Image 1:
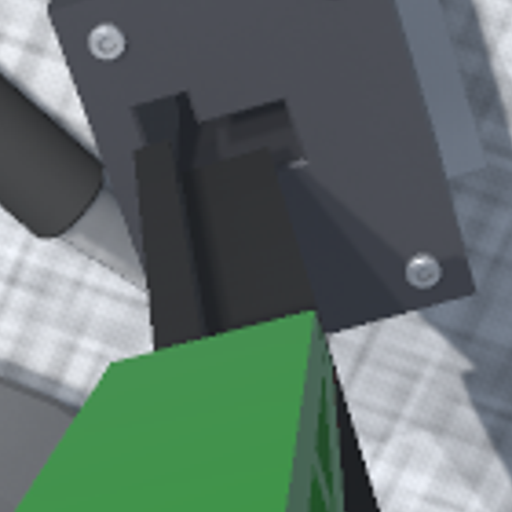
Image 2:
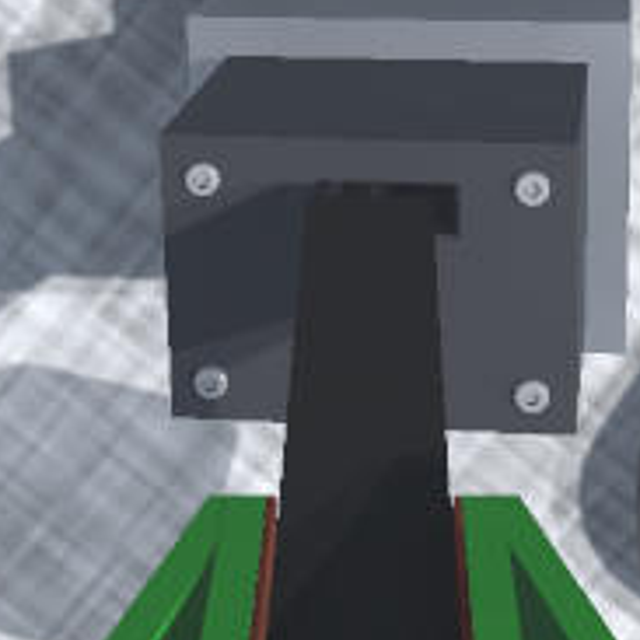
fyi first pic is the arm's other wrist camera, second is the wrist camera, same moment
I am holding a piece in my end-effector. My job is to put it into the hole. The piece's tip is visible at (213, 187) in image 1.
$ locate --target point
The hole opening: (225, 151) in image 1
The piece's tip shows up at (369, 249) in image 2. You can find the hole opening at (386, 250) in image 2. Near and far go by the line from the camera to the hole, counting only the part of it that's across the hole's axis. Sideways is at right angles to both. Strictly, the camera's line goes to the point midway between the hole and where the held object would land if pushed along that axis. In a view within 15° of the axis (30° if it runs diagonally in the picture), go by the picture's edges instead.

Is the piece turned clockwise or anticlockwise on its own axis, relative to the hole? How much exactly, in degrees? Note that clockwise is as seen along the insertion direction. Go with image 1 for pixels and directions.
clockwise, 1°

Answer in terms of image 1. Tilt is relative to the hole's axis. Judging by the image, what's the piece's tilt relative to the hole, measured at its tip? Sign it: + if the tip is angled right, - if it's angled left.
-4°

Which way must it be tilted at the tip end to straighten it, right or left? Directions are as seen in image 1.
right

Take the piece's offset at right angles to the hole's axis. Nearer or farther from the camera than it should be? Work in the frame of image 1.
farther

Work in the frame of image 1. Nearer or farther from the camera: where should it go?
nearer

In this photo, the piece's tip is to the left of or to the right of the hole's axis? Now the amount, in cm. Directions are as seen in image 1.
left, 0.16 cm

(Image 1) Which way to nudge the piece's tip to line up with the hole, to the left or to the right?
right

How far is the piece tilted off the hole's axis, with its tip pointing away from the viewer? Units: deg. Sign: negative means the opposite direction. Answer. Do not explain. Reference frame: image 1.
9

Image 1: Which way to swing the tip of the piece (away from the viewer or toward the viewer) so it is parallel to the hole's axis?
toward

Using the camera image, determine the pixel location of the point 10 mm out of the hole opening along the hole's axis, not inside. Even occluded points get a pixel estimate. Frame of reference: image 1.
(226, 192)

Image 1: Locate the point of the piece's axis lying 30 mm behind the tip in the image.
(234, 289)

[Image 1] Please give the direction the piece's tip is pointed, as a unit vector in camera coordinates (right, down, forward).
[-0.10, -0.20, 0.98]

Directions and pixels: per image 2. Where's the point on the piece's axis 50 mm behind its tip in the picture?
(366, 481)

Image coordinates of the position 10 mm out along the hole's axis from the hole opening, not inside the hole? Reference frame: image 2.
(375, 279)

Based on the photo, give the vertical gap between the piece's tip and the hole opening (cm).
0.54 cm

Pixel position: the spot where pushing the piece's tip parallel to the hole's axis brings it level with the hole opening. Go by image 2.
(375, 234)

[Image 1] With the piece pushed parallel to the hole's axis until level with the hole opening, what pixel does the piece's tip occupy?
(212, 165)
